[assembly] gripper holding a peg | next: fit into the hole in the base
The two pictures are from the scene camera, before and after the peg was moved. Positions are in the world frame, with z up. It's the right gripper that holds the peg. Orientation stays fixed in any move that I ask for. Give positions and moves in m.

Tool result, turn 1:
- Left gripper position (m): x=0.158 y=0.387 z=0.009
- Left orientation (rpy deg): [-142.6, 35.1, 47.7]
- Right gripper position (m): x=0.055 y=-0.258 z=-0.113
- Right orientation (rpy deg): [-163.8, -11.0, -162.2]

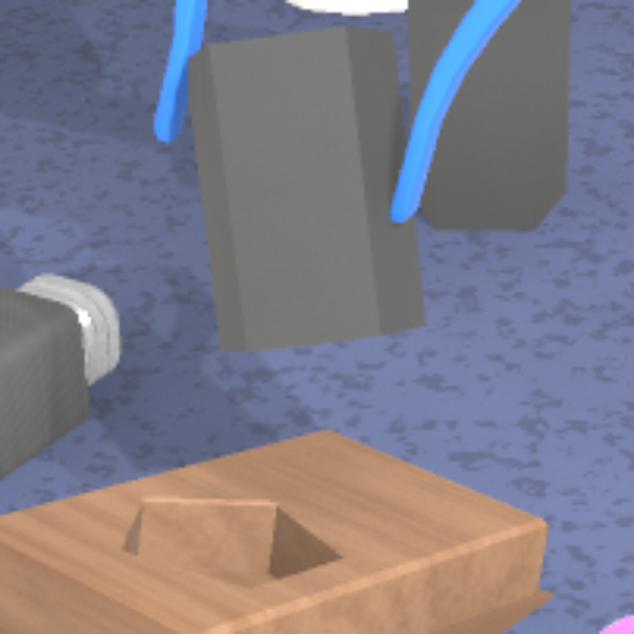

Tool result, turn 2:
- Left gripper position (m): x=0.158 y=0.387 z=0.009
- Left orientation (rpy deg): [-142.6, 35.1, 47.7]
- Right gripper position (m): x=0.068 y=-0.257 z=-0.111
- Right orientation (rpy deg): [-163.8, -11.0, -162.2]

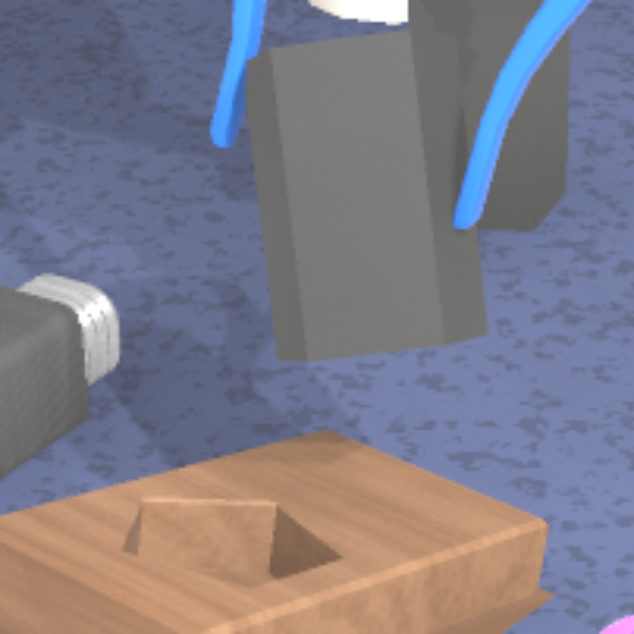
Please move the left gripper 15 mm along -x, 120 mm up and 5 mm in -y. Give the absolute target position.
x=0.143 y=0.382 z=0.129
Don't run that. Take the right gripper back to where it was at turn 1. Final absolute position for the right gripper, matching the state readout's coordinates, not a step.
x=0.055 y=-0.258 z=-0.113
